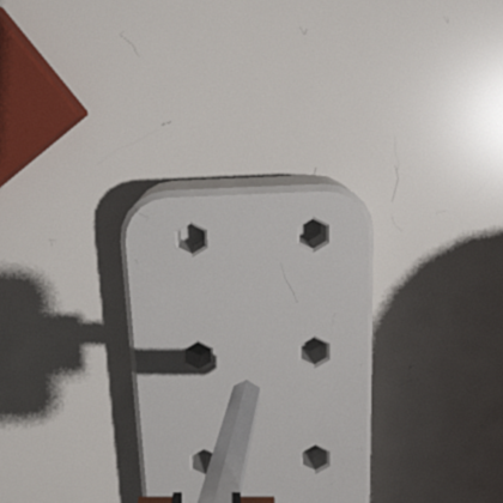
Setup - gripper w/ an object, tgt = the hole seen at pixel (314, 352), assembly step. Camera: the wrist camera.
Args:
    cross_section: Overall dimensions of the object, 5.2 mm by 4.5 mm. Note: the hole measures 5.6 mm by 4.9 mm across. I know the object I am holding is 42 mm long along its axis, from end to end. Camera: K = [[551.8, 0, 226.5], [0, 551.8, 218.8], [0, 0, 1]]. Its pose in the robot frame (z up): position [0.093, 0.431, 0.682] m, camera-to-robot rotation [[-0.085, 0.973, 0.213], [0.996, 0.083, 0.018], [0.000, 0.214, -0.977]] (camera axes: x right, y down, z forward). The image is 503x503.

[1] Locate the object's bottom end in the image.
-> (246, 392)
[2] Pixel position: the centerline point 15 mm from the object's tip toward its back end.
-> (233, 444)
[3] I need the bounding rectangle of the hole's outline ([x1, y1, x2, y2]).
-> [301, 339, 327, 365]
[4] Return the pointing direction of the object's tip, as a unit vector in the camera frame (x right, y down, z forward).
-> [0.16, -0.19, 0.97]
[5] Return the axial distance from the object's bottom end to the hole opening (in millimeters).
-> 11.4
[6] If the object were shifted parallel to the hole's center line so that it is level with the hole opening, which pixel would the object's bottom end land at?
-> (244, 361)
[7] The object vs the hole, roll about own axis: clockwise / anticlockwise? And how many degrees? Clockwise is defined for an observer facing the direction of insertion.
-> 2.4° clockwise
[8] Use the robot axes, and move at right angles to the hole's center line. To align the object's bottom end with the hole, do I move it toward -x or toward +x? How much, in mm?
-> 3.0 mm -x
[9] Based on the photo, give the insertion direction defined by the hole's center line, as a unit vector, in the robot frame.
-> [0.00, 0.00, -1.00]
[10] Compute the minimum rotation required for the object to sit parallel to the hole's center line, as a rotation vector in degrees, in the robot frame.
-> [-9, 1, 0]
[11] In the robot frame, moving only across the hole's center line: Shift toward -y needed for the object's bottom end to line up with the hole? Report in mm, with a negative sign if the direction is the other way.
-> -12.9
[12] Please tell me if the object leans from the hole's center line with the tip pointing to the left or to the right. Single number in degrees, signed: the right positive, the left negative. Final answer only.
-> 8.8
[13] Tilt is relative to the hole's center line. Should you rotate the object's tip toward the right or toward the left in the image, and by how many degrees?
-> Toward the left, 8.8°
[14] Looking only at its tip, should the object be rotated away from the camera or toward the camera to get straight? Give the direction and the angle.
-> Toward the camera, 3.3°
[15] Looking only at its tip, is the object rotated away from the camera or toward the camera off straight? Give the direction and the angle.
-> Away from the camera, 3.3°
